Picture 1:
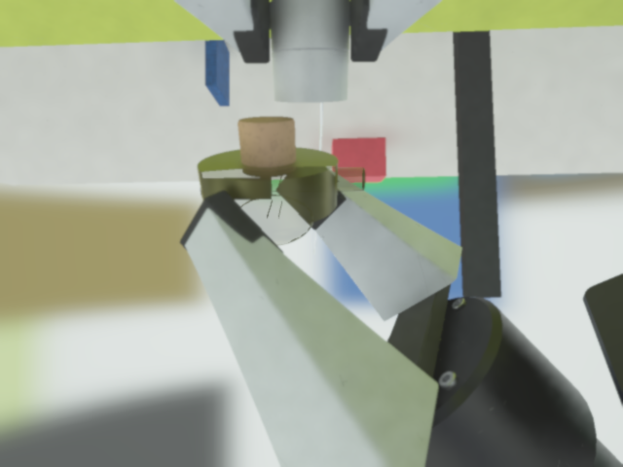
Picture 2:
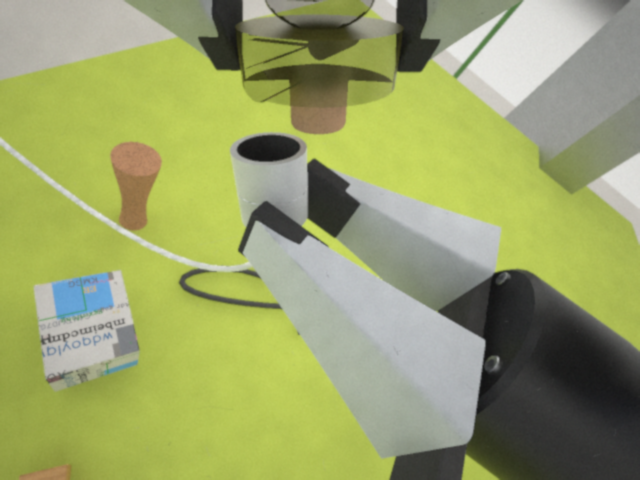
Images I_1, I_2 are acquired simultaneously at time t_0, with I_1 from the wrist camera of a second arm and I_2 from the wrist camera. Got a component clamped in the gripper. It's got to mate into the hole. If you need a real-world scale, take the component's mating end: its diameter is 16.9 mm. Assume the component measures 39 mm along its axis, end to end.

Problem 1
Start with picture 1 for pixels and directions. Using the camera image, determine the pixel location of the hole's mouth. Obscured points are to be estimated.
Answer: [310, 99]
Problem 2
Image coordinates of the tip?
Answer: [266, 119]
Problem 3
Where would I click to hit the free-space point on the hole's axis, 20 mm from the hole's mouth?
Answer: [311, 162]
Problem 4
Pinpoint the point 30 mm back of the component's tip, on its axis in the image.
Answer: [272, 213]
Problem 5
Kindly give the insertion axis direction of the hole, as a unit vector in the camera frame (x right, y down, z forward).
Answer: [-0.01, -0.90, -0.44]
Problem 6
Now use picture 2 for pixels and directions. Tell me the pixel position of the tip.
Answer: [318, 124]
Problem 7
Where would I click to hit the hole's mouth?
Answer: [268, 147]
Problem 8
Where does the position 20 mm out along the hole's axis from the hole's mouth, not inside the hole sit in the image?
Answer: [262, 75]
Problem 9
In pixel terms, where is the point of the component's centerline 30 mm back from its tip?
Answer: [319, 6]
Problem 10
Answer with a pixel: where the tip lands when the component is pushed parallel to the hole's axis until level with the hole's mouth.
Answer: [318, 138]
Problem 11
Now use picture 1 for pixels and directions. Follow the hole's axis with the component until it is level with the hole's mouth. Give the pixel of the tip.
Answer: [265, 102]
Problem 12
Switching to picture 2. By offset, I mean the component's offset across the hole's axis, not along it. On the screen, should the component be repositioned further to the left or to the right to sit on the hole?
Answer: It should be repositioned further to the left.
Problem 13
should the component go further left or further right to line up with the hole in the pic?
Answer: further left
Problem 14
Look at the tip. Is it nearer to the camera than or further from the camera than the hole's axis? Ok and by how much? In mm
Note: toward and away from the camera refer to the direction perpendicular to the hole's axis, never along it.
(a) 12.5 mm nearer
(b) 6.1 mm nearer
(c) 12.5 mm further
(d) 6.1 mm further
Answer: d
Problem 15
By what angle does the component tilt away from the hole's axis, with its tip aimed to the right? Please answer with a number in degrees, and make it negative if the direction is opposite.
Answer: 0.0
